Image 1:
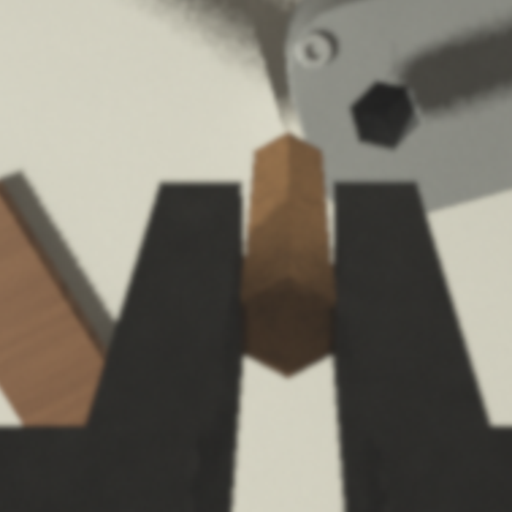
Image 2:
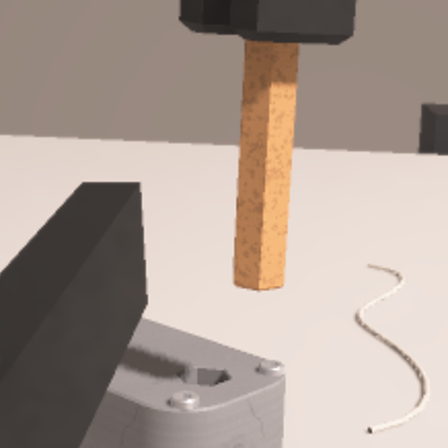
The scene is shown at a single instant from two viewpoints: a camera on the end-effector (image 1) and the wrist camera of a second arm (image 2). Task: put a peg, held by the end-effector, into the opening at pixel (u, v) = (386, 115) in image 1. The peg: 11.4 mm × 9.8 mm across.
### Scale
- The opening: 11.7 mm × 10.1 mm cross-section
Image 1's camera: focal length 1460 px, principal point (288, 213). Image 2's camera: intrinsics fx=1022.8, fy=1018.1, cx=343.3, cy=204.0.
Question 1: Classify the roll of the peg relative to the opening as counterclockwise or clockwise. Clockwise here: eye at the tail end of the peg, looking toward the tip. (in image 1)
clockwise
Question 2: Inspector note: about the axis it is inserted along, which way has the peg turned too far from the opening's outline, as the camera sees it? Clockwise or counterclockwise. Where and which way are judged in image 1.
clockwise
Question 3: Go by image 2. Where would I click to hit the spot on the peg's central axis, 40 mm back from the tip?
(269, 80)
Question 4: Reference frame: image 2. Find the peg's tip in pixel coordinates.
(257, 284)
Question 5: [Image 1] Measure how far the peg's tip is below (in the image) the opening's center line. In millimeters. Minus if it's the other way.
2.3
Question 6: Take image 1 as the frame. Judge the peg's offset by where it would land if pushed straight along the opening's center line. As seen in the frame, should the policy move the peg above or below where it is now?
Above
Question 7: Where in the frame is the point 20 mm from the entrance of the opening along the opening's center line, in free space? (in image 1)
(397, 145)
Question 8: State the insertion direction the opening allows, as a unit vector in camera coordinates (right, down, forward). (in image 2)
[-0.05, 0.98, 0.19]
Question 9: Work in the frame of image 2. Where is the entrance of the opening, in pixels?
(204, 375)
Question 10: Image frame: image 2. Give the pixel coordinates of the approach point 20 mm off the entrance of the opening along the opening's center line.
(206, 284)
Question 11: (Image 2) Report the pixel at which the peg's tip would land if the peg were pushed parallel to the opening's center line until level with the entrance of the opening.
(253, 399)
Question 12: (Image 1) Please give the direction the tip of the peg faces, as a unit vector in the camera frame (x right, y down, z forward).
[0.00, -0.29, 0.96]
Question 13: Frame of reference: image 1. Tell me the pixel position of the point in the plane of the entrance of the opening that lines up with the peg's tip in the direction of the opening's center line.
(285, 130)
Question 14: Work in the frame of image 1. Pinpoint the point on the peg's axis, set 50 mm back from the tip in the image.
(288, 287)
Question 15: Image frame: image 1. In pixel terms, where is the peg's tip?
(288, 168)
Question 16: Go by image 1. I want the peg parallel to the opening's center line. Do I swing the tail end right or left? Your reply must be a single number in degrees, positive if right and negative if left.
1
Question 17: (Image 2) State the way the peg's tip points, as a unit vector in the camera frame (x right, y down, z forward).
[-0.07, 0.98, 0.20]
